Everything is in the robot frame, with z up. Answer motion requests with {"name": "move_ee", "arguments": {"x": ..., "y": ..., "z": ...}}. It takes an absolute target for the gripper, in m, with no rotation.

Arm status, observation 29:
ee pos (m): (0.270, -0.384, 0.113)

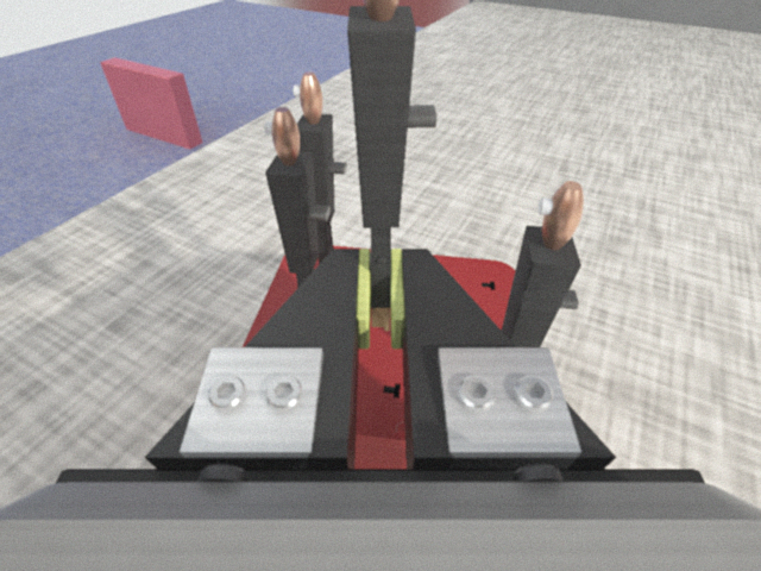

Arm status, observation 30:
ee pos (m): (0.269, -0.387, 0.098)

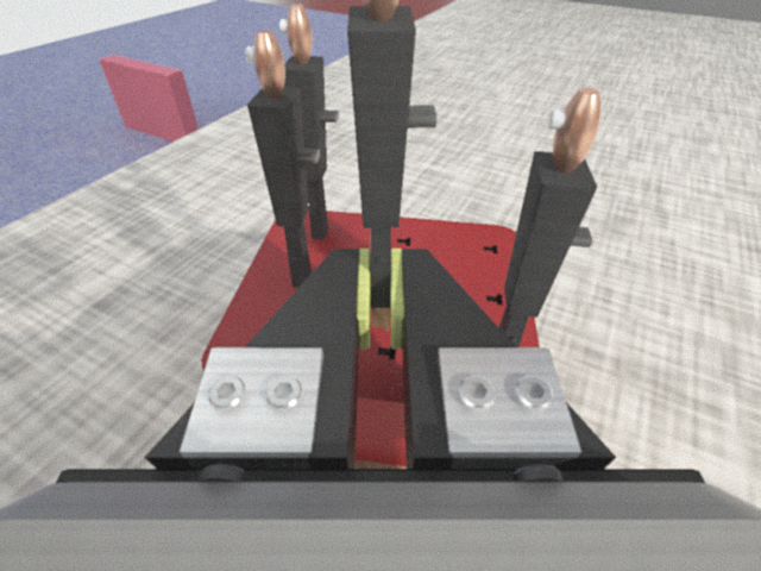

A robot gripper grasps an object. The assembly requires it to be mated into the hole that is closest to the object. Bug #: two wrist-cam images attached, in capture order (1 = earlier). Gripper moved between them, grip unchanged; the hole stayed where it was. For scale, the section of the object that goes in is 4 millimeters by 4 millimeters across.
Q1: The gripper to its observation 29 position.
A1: {"name": "move_ee", "arguments": {"x": 0.270, "y": -0.384, "z": 0.113}}
